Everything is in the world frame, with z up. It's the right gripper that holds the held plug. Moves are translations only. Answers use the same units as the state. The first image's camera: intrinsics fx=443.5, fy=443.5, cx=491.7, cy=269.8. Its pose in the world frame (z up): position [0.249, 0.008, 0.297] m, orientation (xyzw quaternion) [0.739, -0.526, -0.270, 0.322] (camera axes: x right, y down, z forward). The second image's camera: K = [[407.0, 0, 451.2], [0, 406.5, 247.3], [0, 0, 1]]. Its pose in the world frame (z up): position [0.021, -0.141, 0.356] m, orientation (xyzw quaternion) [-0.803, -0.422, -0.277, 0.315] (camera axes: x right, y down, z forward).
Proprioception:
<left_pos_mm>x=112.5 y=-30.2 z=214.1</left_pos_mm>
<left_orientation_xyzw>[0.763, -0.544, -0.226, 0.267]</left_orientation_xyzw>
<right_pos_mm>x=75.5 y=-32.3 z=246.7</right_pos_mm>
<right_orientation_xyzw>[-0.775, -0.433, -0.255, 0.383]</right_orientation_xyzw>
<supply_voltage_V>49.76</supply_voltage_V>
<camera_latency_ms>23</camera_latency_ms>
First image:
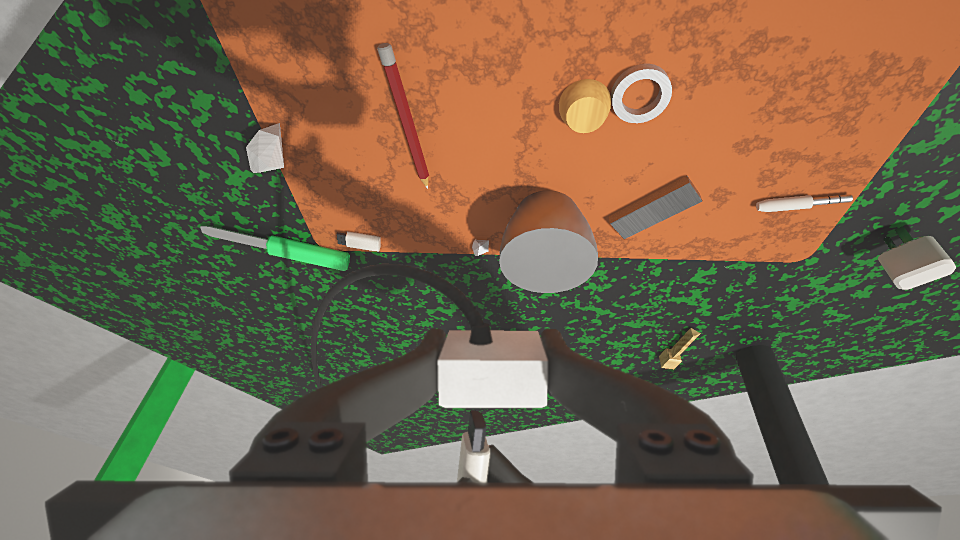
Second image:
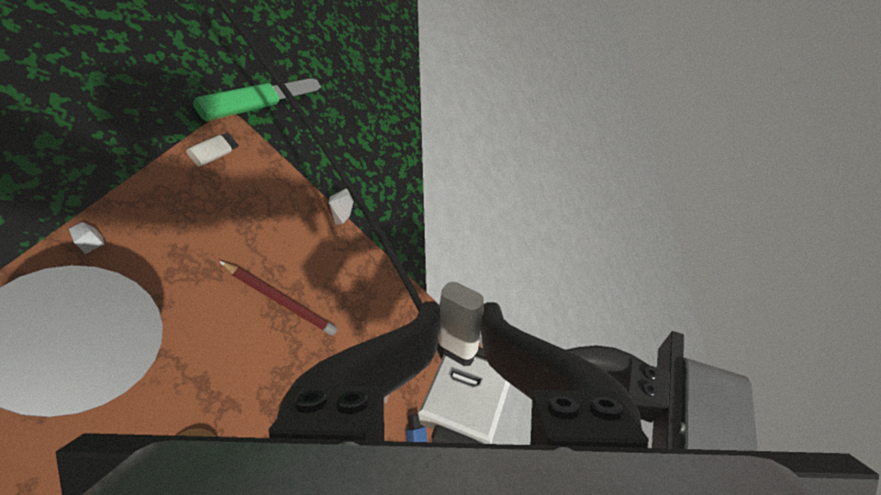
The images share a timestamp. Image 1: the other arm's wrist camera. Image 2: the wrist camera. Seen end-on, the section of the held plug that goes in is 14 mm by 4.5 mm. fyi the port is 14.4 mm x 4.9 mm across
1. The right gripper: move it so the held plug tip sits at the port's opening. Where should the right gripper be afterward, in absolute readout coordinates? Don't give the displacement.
x=89.2 y=-28.7 z=239.9
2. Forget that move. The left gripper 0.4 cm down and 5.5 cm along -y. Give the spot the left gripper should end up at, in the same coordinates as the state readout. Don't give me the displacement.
x=112.5 y=-85.2 z=210.1
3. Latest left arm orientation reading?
[0.763, -0.544, -0.226, 0.267]
